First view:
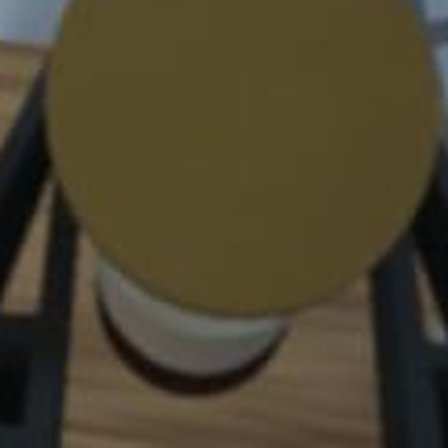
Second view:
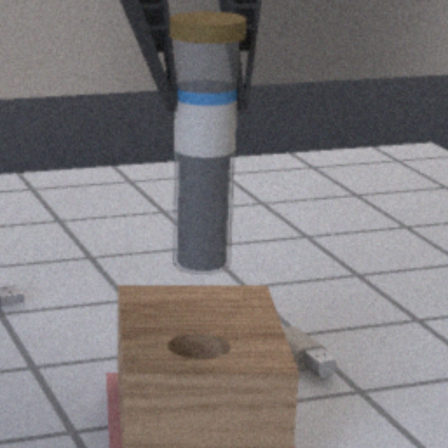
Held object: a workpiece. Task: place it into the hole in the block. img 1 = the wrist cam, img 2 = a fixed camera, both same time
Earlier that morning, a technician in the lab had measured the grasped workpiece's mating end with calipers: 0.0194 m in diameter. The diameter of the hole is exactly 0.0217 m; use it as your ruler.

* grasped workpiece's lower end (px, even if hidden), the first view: [199, 259]
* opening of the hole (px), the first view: [194, 284]
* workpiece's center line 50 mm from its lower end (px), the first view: [220, 174]
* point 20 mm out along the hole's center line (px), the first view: [198, 261]
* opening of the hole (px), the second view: [199, 346]
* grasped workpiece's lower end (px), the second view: [201, 265]
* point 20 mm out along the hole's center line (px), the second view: [201, 291]
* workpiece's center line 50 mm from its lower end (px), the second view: [205, 116]
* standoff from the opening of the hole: 28.9 mm
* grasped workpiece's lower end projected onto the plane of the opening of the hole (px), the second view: [198, 345]
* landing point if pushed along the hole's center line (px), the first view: [193, 291]

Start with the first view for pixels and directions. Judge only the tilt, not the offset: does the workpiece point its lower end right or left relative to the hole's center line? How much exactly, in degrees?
left, 1°

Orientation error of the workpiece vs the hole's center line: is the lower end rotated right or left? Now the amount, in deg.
left, 1°
